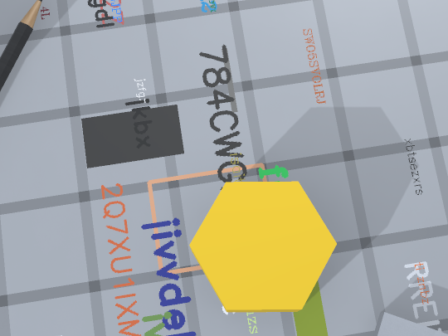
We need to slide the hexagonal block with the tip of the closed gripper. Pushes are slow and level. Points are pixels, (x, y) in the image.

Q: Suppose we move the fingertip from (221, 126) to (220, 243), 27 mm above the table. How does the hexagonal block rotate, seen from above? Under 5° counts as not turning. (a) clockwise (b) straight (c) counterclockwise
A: c
